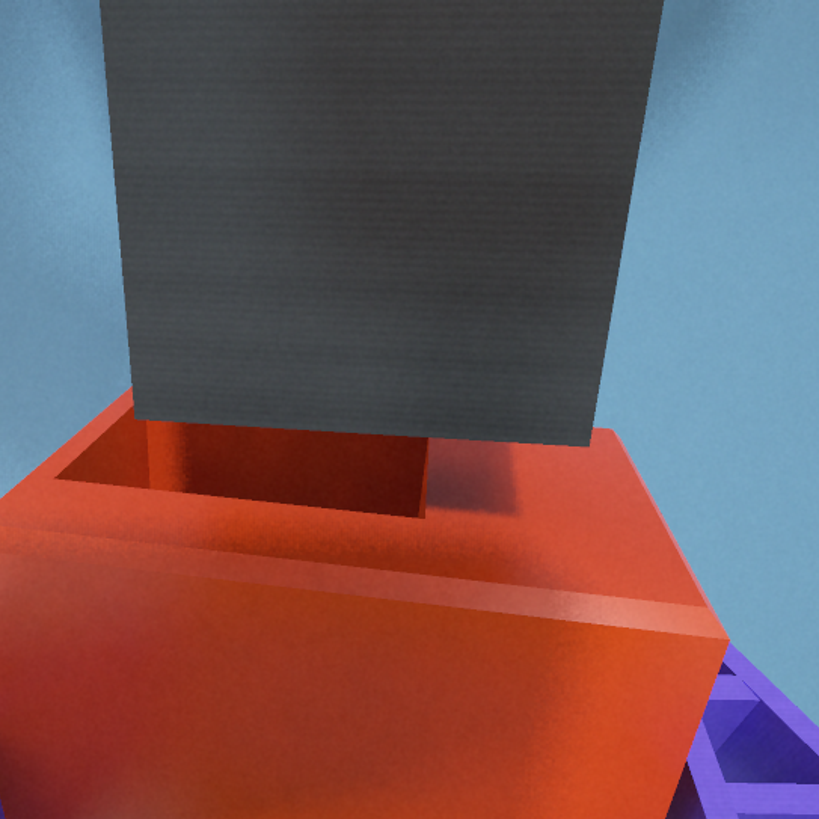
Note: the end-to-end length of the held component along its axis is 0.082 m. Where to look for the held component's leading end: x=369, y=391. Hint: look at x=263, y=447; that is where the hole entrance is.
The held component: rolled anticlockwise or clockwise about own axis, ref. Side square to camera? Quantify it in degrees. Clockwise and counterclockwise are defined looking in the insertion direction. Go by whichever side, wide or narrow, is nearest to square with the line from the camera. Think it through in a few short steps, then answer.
Across its tip, its midline runs from x=184, y=381 to x=567, y=402
Square to the camera, that would run from x=180, y=385 to x=564, y=398
So it's rolled about 5° clockwise
Answer: 5° clockwise

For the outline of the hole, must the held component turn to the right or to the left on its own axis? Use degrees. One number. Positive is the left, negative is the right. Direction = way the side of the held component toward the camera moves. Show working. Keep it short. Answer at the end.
Across its tip, its midline runs from x=184, y=381 to x=567, y=402
Matched to the hole, that would run from x=183, y=382 to x=566, y=401
So it's rolled about 1° to the left
Answer: -1

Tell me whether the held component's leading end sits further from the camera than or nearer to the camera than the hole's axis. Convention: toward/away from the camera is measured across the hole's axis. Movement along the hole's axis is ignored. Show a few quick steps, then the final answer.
Tip at x=369, y=391, hole at x=263, y=447
Gap along the axis ≈ 8.3 mm
Pushed straight in, it lands at x=361, y=492
Its miss has a component of 40.5 px nearer to the camera
Scale that way ≈ 4.75 px/mm
Offset = 40.5 / 4.75 = 8.5 mm
Answer: nearer

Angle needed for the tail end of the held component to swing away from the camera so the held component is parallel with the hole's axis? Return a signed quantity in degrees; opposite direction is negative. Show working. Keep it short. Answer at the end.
If it were straight, the held component would be seen about 72° from end-on
It's seen about 76° from end-on
Its tail end leans 76 - 72 = 4° further from the camera, so its tip points nearer to the camera
Answer: -4
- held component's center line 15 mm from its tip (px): x=379, y=167
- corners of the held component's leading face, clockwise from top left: x=134, y=419, x=220, y=353, x=550, y=370, x=589, y=447
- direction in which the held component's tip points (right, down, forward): [-0.02, 0.91, 0.42]
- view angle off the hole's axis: 68°
